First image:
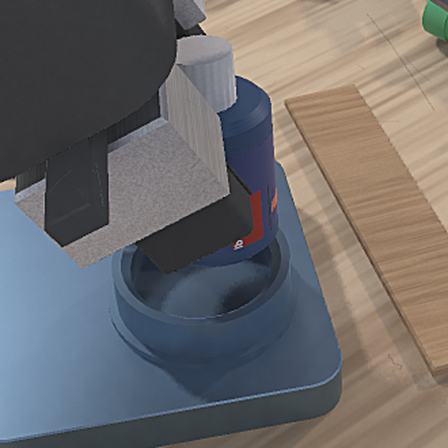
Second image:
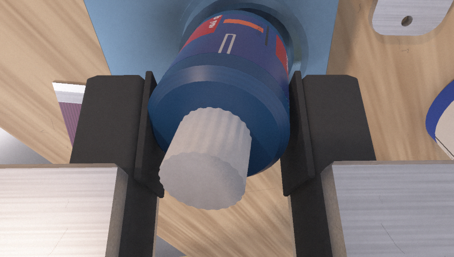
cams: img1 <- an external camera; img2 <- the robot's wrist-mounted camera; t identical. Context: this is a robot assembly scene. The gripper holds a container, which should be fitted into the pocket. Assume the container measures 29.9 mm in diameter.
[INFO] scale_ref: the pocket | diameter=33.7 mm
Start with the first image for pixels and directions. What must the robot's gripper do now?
Swing the container's back end 10° towards the camera, pivoting on its leading end. Shift the container 3.8 mm left and 2.5 mm towards the camera. Then push it straight in.
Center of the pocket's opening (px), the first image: (201, 258)
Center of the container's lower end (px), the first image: (215, 235)
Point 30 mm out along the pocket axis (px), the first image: (192, 162)
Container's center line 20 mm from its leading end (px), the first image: (208, 161)
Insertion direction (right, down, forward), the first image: [0.01, 0.75, 0.66]
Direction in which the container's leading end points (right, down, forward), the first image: [0.04, 0.85, 0.52]
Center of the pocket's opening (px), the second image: (243, 64)
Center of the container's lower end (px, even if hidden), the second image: (237, 59)
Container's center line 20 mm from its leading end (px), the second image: (226, 95)
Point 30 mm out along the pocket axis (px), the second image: (251, 120)
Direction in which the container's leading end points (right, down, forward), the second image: [0.15, -0.63, 0.76]
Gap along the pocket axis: 4.9 mm
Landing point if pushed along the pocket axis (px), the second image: (236, 53)
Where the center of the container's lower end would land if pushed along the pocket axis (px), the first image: (216, 249)
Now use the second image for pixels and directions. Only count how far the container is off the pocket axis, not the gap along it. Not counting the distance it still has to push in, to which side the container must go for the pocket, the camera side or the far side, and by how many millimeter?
To the far side, 4.2 mm.
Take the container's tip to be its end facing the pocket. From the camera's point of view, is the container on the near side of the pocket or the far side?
The near side.
